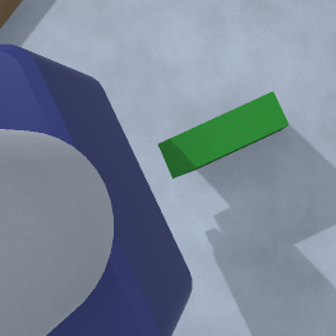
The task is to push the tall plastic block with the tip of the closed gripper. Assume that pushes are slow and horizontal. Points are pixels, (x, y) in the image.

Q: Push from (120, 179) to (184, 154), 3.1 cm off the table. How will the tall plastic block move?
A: It slides along with almost no turn.

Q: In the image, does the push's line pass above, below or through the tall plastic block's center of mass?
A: Through it

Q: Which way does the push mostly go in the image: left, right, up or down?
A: right
